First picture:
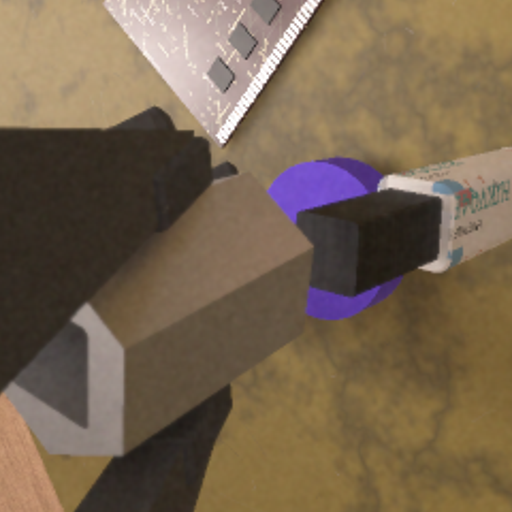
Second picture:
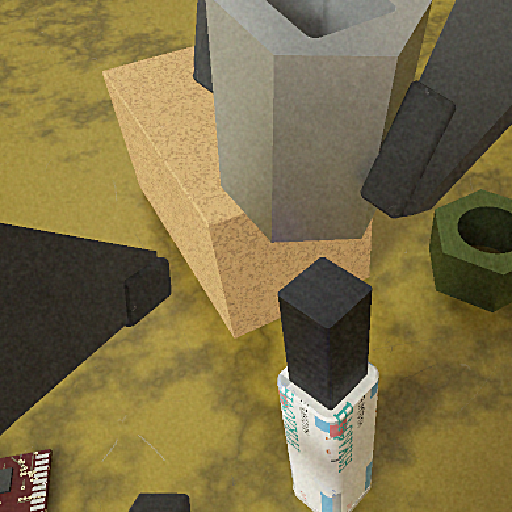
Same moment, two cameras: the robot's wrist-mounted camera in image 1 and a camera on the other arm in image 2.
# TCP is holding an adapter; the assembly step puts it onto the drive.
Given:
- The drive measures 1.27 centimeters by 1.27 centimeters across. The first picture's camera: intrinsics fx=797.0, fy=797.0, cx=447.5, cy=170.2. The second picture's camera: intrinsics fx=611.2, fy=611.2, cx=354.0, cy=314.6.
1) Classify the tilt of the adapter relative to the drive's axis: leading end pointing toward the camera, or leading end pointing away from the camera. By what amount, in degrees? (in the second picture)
away, 6°
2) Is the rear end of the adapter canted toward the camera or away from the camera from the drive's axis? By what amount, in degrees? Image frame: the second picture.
toward, 6°
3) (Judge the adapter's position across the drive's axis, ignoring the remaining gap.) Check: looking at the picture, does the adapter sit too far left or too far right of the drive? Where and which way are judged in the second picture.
Too far left
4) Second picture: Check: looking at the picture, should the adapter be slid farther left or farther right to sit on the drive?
Farther right
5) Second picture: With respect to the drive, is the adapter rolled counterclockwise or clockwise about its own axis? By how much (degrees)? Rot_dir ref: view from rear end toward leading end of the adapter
clockwise, 11°
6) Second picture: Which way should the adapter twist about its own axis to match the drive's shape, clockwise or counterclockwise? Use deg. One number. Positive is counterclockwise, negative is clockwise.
11
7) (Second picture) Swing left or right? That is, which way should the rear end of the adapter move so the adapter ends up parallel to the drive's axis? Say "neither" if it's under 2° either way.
left
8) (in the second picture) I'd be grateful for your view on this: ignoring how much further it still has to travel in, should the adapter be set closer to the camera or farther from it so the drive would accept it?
closer
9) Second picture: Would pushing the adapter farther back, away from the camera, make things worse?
Yes
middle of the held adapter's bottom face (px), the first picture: (244, 258)
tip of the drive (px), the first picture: (325, 253)
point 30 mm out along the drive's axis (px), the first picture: (187, 301)
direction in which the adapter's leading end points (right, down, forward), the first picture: [0.48, -0.26, 0.84]
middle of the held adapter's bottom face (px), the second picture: (307, 185)
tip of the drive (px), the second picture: (325, 290)
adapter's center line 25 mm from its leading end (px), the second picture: (319, 40)
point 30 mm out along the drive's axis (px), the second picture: (319, 152)
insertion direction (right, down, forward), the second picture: [-0.01, 0.63, 0.78]
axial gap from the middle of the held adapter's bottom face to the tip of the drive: 21 mm
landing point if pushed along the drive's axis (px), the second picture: (313, 275)
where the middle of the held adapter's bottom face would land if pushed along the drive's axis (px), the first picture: (333, 230)
